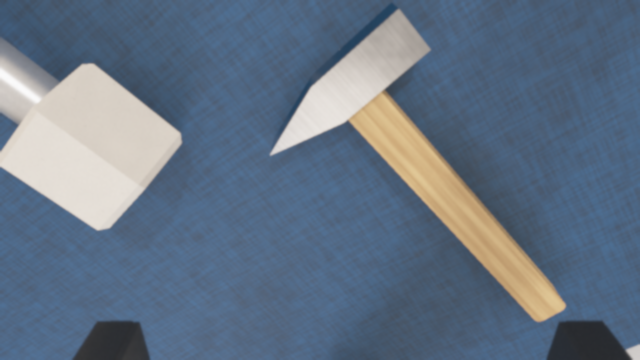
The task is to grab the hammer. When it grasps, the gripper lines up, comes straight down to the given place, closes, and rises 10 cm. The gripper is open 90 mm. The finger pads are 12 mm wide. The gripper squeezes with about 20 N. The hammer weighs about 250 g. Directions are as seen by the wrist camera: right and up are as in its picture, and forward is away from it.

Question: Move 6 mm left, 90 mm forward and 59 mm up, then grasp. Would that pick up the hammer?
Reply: No

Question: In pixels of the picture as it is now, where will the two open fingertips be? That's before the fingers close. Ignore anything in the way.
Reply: [213, 126] and [424, 124]

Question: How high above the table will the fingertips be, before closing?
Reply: 27 mm

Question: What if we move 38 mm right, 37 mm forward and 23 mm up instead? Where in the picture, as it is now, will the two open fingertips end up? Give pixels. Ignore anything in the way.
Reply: [318, 222] and [612, 220]

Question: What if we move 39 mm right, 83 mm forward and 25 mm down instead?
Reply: [319, 327] and [539, 326]

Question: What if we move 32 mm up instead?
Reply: [145, 195] and [551, 193]

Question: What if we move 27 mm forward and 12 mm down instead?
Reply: [183, 345] and [500, 345]
